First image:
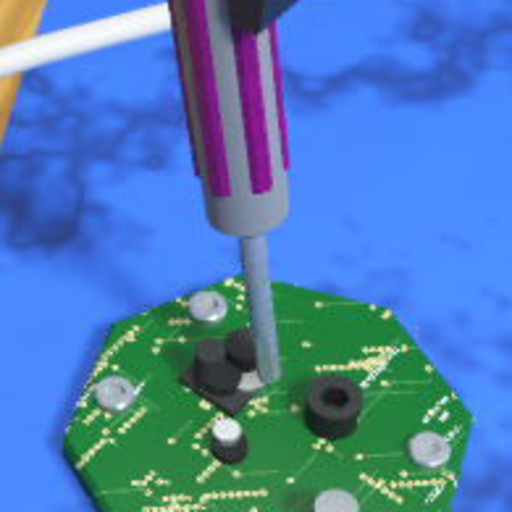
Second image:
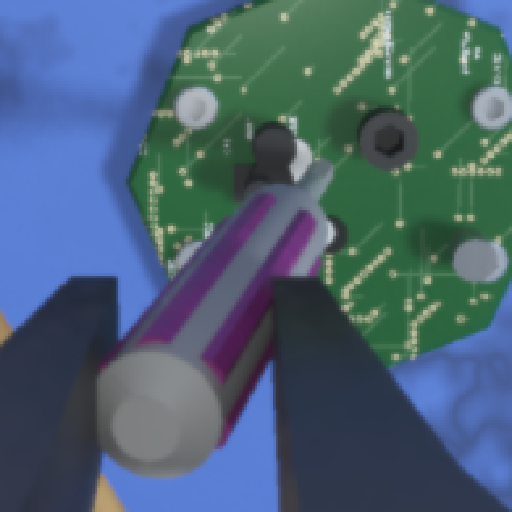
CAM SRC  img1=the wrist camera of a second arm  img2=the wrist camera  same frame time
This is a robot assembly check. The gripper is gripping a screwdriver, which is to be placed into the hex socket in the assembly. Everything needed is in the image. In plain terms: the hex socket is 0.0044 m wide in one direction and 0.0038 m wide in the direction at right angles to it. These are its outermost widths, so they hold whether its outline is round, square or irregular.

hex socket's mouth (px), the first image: [334, 396]
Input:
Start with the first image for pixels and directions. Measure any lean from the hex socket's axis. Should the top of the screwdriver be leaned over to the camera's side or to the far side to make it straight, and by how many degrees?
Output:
To the camera's side, 4 degrees.
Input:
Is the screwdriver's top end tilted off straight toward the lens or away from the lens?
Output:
Away from the lens, 4 degrees.
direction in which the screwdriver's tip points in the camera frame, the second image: [0.20, -0.27, 0.94]
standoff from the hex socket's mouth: 1 mm
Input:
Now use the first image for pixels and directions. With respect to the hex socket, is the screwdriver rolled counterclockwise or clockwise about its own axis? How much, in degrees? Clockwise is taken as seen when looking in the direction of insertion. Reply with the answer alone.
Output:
0°
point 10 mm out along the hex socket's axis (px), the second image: [396, 155]
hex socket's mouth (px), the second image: [389, 141]
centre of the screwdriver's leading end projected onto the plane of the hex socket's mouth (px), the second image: [322, 168]
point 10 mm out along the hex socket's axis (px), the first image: [342, 355]
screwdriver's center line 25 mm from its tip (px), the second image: [292, 213]
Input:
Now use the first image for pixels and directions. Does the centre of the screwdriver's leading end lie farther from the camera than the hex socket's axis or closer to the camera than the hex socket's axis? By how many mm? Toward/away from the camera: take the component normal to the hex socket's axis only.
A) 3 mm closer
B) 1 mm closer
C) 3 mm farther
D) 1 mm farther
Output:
D
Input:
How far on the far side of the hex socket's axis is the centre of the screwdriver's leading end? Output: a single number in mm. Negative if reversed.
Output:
+1
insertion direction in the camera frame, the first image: [0.00, 0.56, 0.83]
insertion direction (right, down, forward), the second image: [0.00, -0.25, 0.97]
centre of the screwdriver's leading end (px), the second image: [322, 169]
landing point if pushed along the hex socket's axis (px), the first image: [268, 379]
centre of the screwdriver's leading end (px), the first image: [269, 376]
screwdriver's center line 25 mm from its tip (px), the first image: [253, 252]
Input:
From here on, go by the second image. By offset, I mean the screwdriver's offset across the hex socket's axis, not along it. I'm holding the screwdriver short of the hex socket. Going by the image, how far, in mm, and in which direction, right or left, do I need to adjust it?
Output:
9 mm, right
